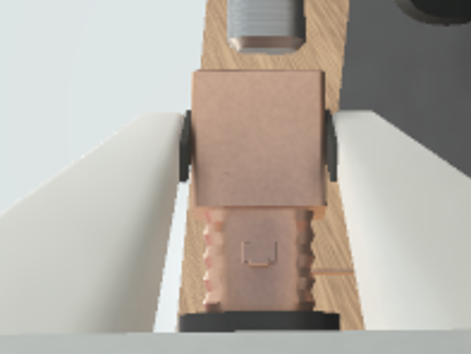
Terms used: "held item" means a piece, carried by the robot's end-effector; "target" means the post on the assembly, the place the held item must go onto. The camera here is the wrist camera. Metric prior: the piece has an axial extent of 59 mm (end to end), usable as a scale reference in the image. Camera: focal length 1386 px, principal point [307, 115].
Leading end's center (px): [258, 80]
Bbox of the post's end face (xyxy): [237, 47, 296, 54]
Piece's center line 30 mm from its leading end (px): [259, 303]
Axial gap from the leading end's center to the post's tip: 4.7 mm
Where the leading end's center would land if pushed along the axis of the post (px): [258, 47]
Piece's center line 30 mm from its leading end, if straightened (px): [259, 303]
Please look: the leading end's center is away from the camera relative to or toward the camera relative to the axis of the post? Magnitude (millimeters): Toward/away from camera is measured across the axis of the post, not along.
Toward, 2.1 mm
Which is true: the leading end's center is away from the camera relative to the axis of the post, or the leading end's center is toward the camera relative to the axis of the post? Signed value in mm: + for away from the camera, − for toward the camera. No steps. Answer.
-2.1
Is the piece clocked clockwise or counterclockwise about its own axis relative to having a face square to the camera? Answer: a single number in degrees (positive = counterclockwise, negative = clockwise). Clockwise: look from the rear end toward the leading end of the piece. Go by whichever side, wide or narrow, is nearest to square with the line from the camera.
0
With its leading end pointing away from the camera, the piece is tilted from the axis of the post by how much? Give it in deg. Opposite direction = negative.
0
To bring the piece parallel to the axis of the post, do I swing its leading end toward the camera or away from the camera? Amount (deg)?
0°
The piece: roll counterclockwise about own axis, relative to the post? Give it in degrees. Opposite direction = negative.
1
